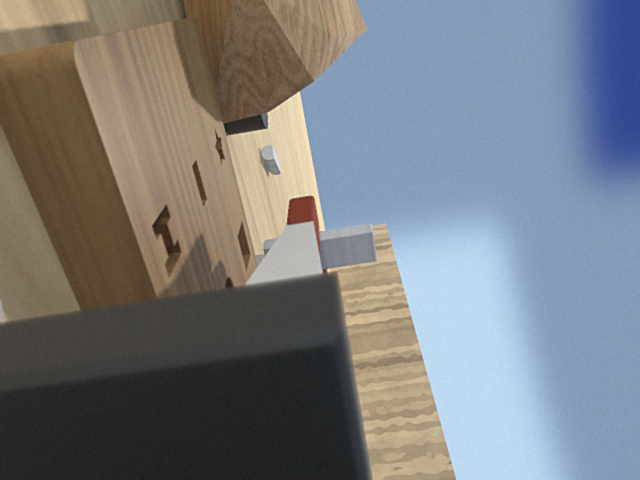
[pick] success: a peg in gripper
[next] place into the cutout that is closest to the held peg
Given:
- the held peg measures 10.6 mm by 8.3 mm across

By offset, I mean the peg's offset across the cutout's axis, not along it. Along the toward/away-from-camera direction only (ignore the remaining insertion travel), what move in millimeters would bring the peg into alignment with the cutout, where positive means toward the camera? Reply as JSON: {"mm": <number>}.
{"mm": 5.4}

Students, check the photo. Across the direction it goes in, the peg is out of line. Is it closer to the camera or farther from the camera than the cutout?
Farther

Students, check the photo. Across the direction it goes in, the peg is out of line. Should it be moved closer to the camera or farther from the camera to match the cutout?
Closer

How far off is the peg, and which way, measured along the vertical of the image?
9.0 mm toward the top

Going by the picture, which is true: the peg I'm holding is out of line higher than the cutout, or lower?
higher

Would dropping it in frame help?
Yes
